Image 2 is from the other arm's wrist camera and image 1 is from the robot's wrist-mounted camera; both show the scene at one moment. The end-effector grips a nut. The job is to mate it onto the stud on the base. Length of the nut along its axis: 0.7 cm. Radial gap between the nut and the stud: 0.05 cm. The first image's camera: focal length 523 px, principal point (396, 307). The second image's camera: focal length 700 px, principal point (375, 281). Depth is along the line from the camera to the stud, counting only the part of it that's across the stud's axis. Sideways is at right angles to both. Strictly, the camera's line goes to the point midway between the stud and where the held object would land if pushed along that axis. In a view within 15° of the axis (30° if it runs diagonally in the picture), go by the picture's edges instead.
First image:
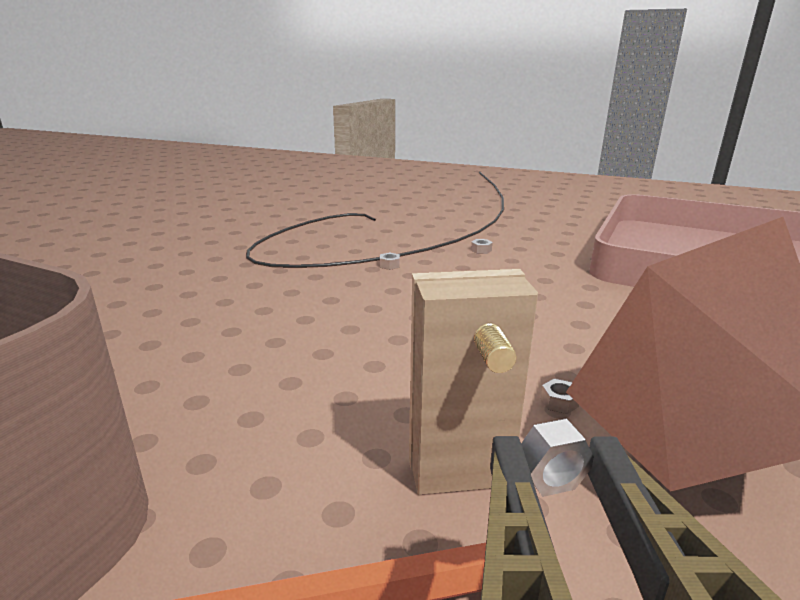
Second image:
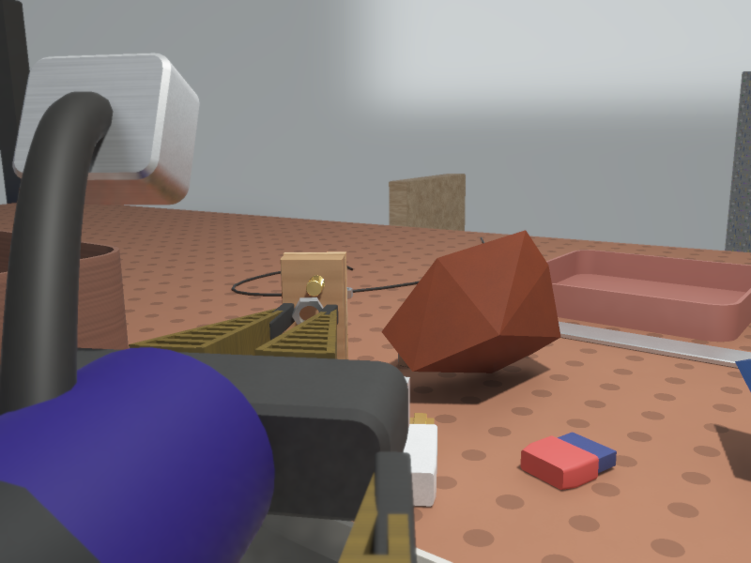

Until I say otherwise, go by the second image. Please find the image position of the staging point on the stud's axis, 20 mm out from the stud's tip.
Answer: (308, 298)

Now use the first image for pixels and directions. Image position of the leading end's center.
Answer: (545, 446)

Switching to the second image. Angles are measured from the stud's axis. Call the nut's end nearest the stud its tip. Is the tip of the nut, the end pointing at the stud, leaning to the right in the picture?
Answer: No

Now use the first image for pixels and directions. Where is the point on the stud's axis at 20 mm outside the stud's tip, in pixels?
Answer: (529, 408)

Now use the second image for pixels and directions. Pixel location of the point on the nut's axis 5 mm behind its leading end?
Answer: (309, 314)

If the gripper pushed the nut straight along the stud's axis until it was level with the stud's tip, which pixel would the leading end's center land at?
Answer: (316, 297)

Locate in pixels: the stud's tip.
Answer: (313, 288)

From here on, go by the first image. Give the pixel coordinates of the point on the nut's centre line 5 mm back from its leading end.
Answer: (558, 462)

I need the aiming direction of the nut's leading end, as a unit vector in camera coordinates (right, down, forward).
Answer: [-0.27, -0.42, 0.87]

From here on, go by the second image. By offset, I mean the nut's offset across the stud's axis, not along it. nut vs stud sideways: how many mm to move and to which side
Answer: 3.0 mm, left

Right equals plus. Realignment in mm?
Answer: -3.0 mm

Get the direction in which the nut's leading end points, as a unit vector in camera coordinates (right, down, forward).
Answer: [-0.11, -0.22, 0.97]

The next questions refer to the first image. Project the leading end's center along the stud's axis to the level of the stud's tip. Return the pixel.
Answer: (504, 374)

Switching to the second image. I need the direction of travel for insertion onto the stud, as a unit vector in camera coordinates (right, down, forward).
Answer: [0.04, -0.21, 0.98]

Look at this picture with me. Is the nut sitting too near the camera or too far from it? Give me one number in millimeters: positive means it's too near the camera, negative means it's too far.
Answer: -3.0 mm

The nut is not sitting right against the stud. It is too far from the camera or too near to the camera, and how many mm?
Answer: Too far from the camera, by 3.0 mm.

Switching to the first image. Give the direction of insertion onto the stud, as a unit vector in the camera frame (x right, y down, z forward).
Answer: [-0.12, -0.43, 0.90]

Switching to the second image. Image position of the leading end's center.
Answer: (309, 311)

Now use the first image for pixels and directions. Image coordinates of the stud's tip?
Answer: (501, 360)

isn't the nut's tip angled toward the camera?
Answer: yes

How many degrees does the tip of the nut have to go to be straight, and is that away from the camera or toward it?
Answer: 5°, away from the camera
